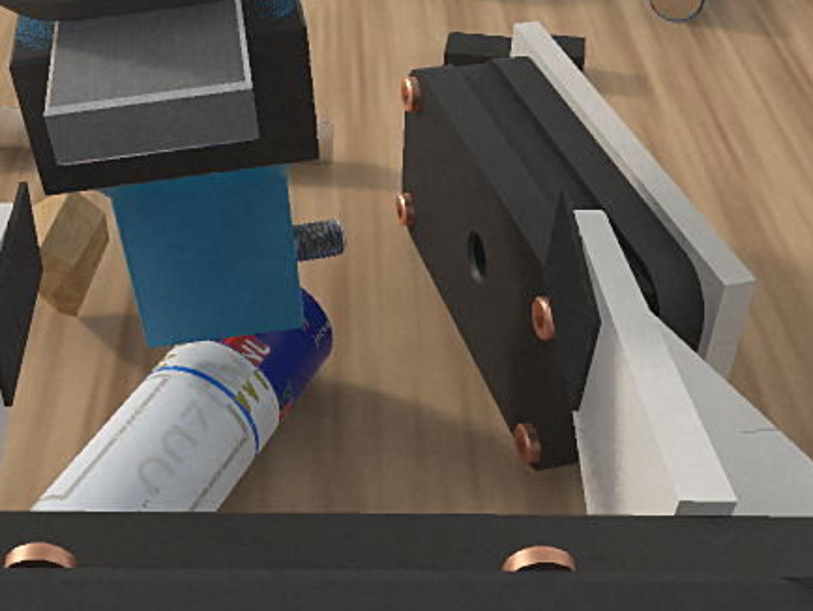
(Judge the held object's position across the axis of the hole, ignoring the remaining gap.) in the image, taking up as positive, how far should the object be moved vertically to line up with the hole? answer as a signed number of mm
-7 mm

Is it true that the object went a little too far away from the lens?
No

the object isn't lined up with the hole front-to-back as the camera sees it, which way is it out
forward, toward the camera

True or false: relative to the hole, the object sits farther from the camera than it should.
False

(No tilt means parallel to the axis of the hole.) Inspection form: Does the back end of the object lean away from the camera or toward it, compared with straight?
The back end leans 11° toward the camera.

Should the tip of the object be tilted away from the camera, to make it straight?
No
